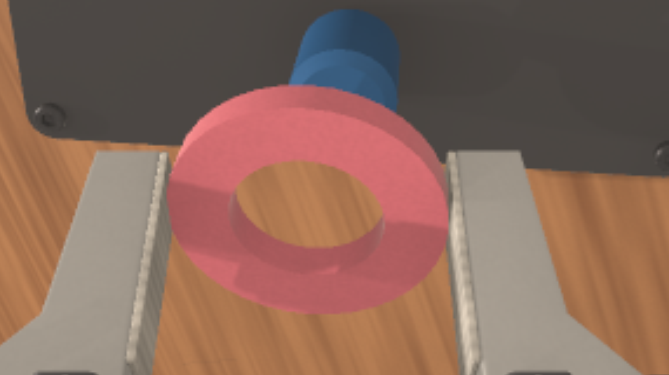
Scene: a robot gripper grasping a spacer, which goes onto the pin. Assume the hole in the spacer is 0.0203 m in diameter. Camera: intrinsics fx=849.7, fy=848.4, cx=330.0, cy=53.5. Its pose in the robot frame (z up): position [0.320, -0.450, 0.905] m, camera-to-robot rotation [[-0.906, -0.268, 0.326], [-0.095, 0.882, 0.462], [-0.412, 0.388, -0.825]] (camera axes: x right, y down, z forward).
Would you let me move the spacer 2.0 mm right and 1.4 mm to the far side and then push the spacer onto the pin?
No. Tilt the spacer's rear end 8° to the near side, pivoting on its leading end. Then make that move, and slide it straight on.
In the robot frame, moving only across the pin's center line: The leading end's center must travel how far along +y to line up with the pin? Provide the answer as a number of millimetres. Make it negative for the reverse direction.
1.5
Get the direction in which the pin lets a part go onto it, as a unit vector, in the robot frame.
[0.32, 0.03, -0.95]
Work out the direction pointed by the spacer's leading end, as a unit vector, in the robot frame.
[0.33, -0.12, -0.94]
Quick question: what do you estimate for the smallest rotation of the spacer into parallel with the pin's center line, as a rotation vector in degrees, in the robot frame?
[8, 1, 3]
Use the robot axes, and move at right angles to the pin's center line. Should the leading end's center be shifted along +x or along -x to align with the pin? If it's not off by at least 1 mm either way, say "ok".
-x
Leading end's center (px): (310, 194)
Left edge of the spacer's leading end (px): (175, 170)
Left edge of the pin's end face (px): (298, 97)
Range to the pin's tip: 14.0 cm
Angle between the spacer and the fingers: 14°
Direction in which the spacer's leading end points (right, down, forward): [0.10, -0.56, 0.83]
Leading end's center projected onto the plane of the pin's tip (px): (330, 95)
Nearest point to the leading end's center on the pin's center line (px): (323, 205)
